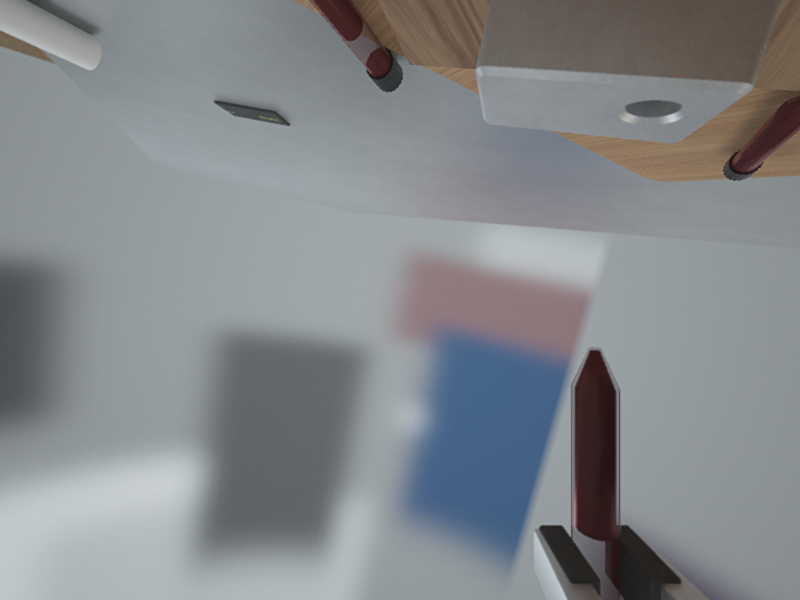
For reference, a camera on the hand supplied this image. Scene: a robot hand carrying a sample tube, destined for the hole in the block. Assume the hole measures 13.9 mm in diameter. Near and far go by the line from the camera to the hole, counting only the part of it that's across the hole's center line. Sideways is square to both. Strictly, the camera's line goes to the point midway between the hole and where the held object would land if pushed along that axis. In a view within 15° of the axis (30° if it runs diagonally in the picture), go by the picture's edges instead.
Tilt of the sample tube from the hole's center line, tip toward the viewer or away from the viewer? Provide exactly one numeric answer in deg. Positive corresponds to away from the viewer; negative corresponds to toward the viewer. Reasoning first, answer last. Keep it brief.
If it were straight, the sample tube would be seen about 99° from end-on
It's seen about 97° from end-on
Its rear end leans 99 - 97 = 2° toward the viewer, so its tip points away from the viewer
So: 2
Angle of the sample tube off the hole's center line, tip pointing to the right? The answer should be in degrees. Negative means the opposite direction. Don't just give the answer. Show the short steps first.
Tip at [595, 347]
50 mm back along its center line: [595, 511]
If it were straight, that would be at [552, 492]
The difference has a component of 46.0 px to the right
At about 3.76 px/mm, that's 46.0 / 3.76 = 12.2 mm
Its rear end leans asin(12.2 / 50) = 14° that way, so its tip points to the left
So: -14
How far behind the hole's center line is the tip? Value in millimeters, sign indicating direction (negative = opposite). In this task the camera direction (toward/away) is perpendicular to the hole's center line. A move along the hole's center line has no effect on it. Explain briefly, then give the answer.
Tip at [595, 347], hole at [650, 113]
Gap along the axis ≈ 69.5 mm
Pushed straight in, it lands at [664, 110]
Its miss has a component of 3.4 px toward the viewer
Scale that way ≈ 1.56 px/mm
Offset = 3.4 / 1.56 = 2.2 mm
So: -2.2
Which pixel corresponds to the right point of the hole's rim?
[680, 113]
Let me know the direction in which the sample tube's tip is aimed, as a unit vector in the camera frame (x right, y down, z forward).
[0.00, -1.00, 0.00]
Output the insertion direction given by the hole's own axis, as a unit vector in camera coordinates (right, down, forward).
[0.20, -0.97, -0.15]
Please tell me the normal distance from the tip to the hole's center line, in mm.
3.8 mm
